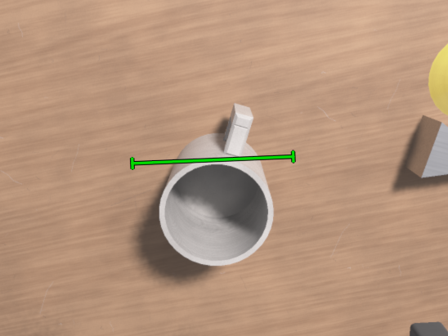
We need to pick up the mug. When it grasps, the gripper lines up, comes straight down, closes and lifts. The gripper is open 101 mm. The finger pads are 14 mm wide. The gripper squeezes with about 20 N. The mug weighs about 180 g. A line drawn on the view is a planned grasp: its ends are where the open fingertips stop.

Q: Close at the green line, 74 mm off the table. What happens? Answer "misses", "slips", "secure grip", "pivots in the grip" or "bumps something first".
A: slips
